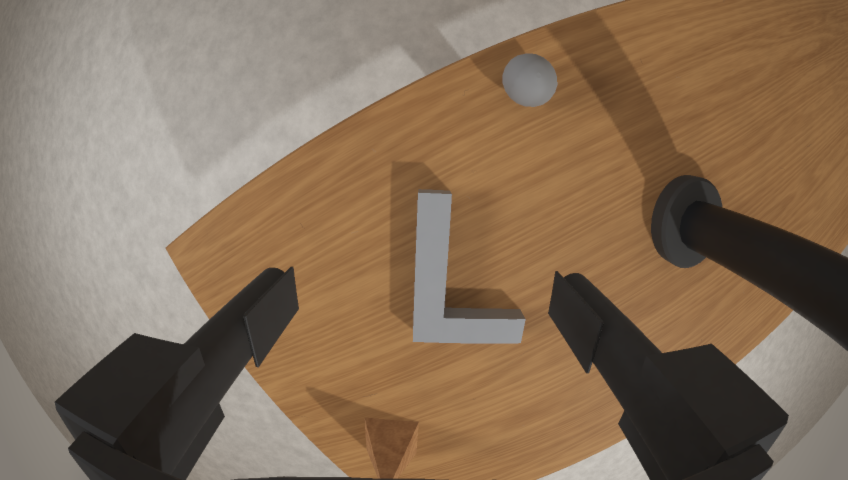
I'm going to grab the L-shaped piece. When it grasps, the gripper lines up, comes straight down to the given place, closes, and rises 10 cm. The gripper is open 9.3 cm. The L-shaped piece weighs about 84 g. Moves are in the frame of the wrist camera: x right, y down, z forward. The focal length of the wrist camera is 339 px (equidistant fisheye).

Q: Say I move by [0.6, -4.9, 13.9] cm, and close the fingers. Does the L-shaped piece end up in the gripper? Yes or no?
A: Yes

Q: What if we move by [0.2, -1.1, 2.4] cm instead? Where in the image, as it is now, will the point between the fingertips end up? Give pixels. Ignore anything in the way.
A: [427, 258]

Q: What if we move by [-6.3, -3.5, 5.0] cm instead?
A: [300, 207]

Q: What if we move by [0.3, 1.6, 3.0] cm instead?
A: [430, 318]

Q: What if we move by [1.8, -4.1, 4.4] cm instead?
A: [461, 192]

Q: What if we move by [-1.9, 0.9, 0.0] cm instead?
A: [370, 318]

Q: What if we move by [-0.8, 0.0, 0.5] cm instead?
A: [400, 290]

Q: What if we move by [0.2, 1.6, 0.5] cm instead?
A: [430, 332]
